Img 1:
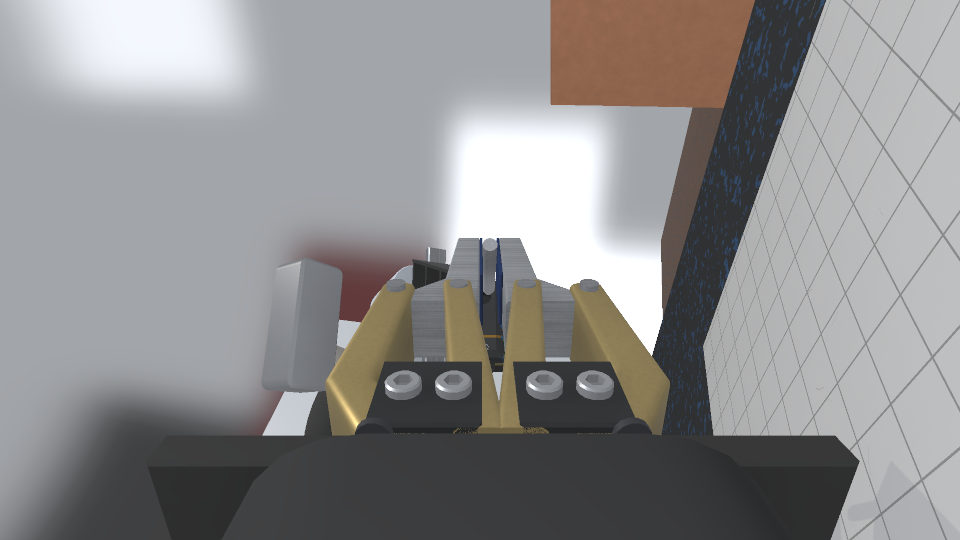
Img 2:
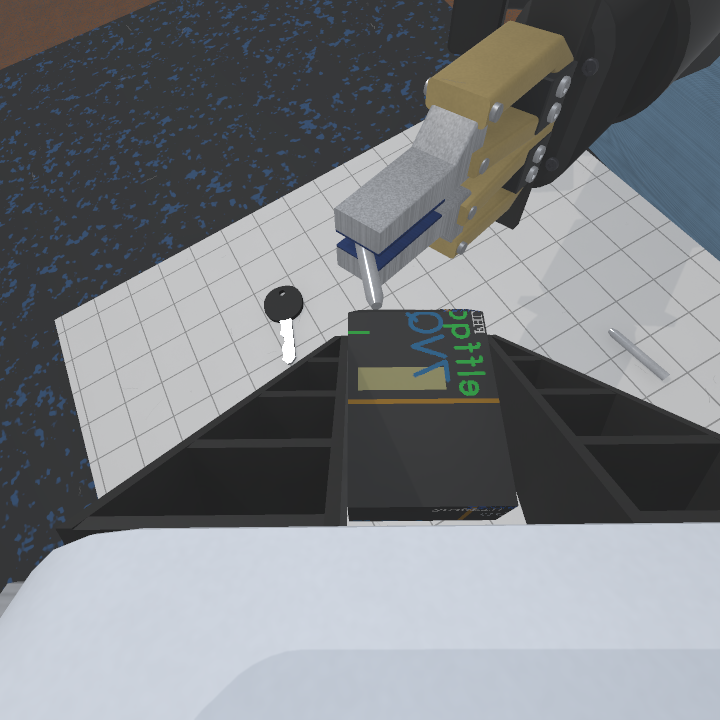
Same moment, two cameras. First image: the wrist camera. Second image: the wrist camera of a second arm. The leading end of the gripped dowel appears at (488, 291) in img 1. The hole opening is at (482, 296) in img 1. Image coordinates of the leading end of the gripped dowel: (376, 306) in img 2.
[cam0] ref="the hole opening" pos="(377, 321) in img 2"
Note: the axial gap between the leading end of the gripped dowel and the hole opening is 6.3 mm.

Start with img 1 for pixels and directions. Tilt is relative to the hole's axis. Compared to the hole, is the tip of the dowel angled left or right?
Left.

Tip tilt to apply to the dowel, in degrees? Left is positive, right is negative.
-6°

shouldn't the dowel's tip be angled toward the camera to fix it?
no

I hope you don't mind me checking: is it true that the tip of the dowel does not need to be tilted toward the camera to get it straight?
Yes
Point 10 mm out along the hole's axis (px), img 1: (481, 288)
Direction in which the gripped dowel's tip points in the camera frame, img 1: [0.00, 0.45, 0.89]
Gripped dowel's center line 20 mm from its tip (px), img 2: (364, 250)
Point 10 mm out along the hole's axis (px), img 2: (376, 288)
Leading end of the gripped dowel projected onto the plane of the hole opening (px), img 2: (377, 327)
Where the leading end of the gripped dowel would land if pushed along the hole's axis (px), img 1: (489, 296)

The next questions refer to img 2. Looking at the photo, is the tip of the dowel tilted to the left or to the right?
To the right.

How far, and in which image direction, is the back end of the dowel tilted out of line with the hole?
8° to the left
